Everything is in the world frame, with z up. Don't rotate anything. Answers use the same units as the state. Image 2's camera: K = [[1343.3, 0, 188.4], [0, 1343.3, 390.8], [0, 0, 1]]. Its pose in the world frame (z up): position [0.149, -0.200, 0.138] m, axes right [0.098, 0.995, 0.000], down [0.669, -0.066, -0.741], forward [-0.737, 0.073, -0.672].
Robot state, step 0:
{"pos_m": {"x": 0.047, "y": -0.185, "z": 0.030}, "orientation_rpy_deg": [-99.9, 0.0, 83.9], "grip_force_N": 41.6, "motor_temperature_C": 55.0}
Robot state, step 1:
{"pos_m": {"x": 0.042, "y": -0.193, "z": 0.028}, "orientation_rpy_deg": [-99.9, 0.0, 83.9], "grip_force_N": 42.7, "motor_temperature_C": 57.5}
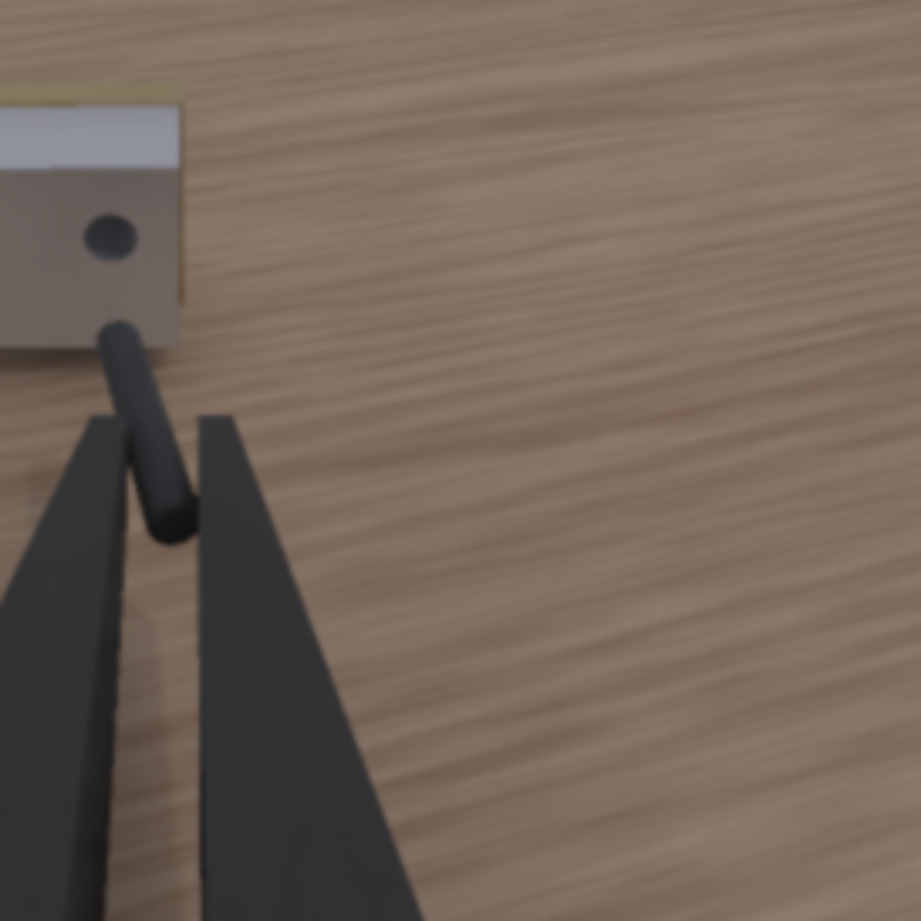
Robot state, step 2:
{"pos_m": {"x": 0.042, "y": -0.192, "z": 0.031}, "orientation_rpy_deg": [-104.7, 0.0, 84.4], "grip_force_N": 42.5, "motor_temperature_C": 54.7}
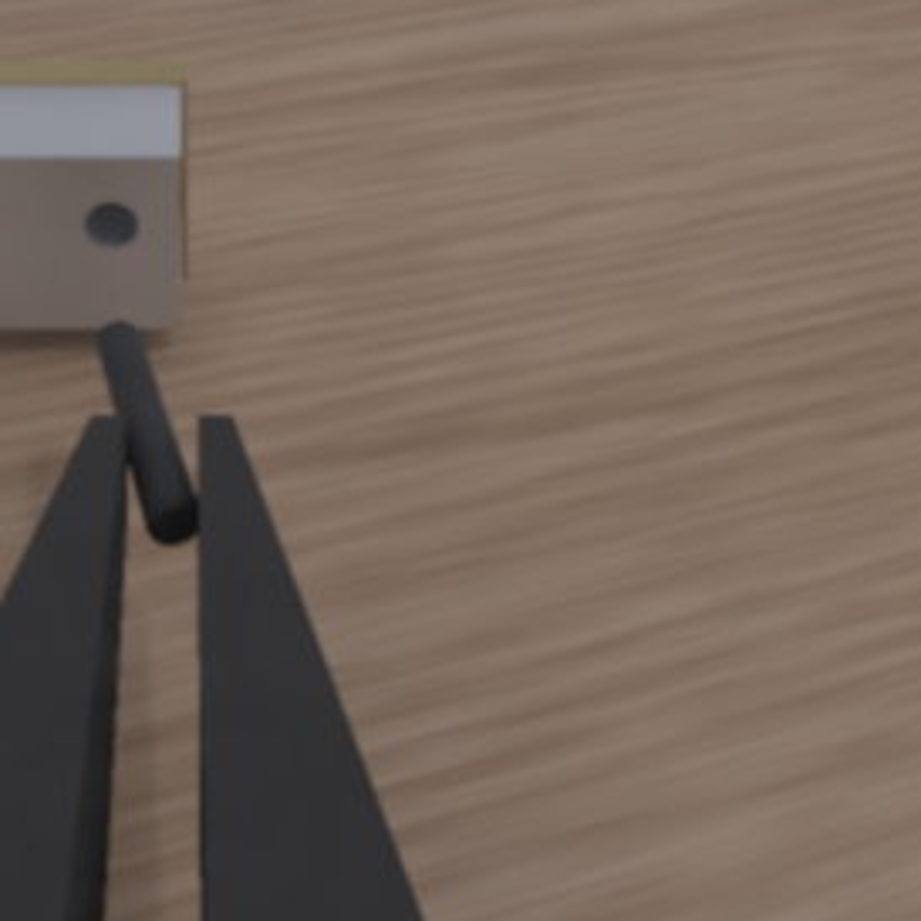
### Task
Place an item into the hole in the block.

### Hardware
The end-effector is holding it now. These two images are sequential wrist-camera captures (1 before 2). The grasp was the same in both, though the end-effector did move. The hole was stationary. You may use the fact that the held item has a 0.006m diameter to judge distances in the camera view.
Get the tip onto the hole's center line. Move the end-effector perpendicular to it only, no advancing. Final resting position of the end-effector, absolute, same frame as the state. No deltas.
{"x": 0.042, "y": -0.194, "z": 0.031}

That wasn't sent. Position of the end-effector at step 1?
{"x": 0.042, "y": -0.193, "z": 0.028}

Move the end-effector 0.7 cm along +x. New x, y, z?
{"x": 0.049, "y": -0.192, "z": 0.031}
